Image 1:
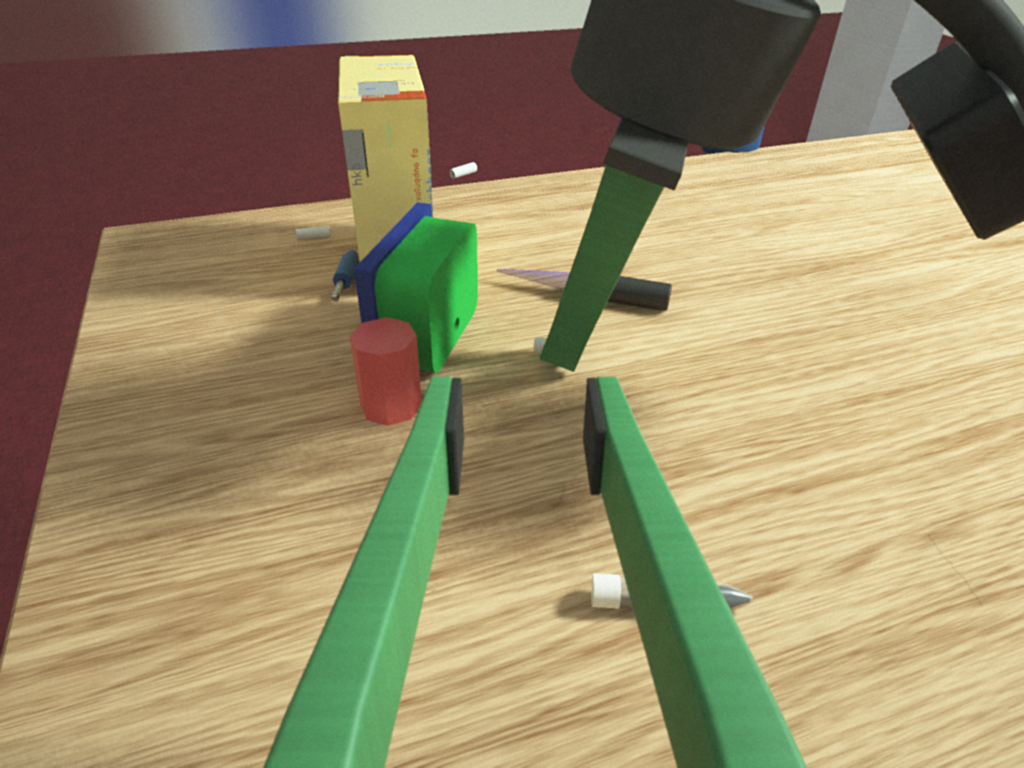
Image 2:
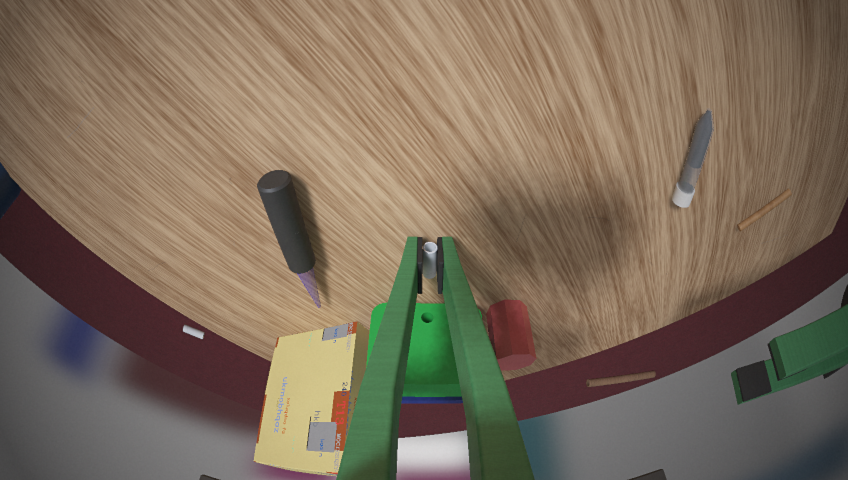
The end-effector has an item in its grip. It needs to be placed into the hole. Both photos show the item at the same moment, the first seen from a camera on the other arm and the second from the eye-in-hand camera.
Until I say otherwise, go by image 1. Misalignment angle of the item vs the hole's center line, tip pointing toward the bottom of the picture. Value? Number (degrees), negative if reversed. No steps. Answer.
2

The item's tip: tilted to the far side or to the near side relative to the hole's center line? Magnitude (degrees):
0°

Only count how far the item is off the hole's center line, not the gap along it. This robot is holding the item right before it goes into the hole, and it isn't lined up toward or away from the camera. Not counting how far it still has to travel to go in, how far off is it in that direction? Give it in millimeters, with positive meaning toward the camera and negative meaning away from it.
-1.8 mm

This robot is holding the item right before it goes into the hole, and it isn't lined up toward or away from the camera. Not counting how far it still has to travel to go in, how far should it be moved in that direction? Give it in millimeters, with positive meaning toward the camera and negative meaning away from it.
+1.8 mm
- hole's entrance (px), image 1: (456, 324)
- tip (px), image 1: (534, 343)
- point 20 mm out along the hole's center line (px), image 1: (498, 331)
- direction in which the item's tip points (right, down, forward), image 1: [-0.97, -0.14, 0.21]
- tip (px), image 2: (429, 273)
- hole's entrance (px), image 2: (427, 317)
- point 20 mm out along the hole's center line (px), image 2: (428, 298)
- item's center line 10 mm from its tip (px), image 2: (429, 260)
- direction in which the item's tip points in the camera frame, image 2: [0.00, 0.65, 0.76]
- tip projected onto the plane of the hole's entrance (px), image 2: (427, 312)
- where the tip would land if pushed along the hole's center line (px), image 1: (457, 330)

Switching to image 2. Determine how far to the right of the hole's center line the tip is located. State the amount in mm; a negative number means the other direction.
-0.2
